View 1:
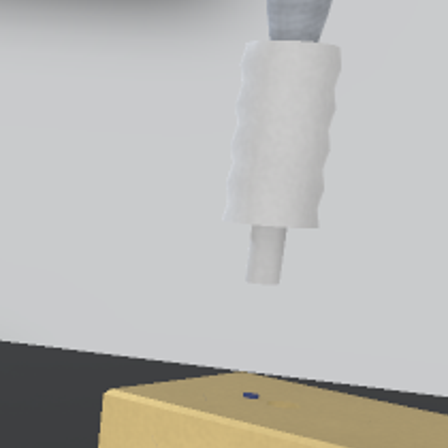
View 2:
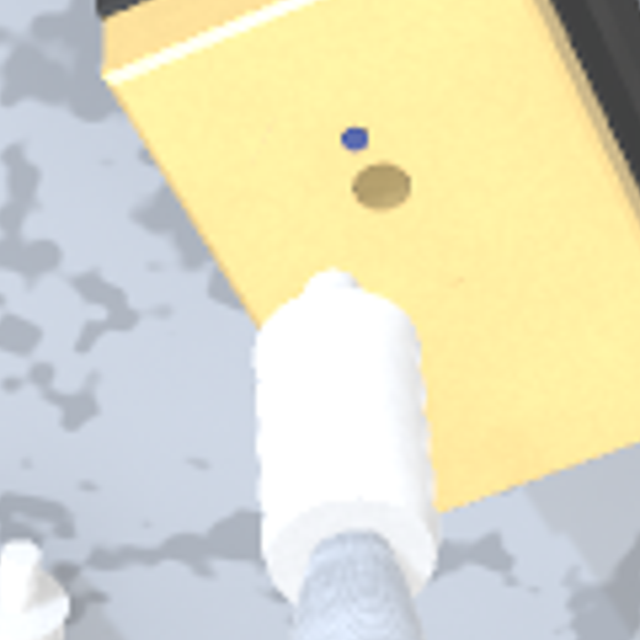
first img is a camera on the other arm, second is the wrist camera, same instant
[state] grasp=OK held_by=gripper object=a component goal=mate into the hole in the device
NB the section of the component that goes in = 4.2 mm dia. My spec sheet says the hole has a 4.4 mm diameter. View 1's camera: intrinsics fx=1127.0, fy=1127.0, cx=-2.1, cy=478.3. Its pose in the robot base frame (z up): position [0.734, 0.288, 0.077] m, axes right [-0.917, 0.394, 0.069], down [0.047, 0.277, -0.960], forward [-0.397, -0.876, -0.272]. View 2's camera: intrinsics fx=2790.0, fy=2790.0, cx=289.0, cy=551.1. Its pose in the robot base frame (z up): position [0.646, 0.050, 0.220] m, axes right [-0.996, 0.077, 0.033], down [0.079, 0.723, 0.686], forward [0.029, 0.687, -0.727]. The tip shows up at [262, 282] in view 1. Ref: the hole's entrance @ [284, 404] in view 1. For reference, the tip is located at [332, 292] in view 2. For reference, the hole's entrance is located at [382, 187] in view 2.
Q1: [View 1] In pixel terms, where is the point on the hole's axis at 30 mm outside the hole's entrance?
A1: [318, 159]

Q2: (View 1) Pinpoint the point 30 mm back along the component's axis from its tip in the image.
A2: [296, 23]

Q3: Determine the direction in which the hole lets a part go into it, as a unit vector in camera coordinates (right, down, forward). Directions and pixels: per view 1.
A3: [-0.07, 0.96, 0.27]

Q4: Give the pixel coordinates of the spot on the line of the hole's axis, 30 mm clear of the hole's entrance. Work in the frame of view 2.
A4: [407, 450]

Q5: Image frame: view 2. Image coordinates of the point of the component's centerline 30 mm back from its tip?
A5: [354, 586]

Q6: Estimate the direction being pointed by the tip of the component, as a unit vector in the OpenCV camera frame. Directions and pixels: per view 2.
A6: [-0.03, -0.69, 0.73]

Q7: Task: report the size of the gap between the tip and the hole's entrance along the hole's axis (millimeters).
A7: 15.0 mm

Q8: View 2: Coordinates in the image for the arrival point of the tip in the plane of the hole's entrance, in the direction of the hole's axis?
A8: [323, 168]

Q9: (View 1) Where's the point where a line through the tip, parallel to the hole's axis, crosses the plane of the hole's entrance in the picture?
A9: [246, 401]

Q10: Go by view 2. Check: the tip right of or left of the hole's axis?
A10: Left

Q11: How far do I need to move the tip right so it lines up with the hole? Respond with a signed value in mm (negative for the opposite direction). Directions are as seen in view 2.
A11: 4.2

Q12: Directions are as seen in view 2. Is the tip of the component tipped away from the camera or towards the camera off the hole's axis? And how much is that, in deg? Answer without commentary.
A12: 0°

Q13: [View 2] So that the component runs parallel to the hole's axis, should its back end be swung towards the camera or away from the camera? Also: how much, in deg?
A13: 0°

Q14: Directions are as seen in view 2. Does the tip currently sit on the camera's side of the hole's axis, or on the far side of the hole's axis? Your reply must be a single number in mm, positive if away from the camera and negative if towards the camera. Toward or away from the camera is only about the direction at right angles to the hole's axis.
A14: -2.2

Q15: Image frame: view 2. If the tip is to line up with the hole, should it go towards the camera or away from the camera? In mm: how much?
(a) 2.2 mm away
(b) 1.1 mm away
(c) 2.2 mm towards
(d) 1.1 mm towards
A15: a
